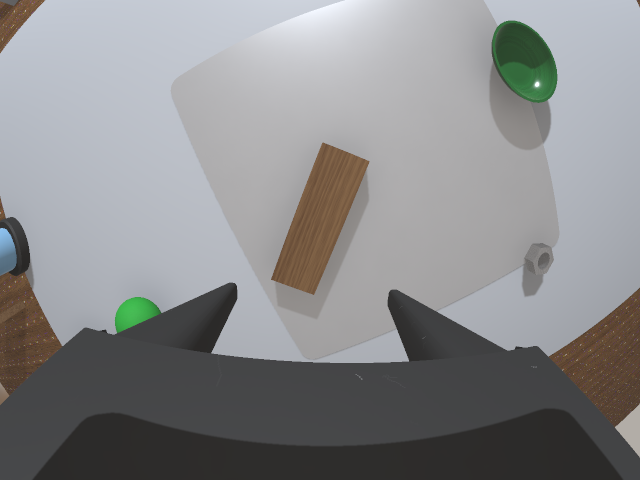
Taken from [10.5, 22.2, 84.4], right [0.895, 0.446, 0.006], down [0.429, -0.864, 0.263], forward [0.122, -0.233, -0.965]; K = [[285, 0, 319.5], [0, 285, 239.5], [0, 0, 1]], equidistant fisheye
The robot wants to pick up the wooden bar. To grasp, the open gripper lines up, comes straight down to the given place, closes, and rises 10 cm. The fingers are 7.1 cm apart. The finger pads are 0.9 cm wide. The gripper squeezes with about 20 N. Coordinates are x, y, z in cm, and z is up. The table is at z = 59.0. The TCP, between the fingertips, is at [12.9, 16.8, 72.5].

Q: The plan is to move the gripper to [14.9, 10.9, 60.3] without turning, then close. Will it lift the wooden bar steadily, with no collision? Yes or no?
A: No

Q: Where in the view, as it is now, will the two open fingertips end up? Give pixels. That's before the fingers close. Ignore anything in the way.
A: [268, 294] and [343, 298]

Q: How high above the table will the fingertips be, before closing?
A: 1.3 cm

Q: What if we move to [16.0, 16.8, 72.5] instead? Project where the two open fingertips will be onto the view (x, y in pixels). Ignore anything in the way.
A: [296, 318] and [436, 318]

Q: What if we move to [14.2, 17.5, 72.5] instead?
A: [267, 292] and [417, 296]

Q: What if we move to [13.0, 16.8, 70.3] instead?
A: [250, 275] and [381, 280]

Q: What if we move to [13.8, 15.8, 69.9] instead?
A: [258, 292] and [382, 296]
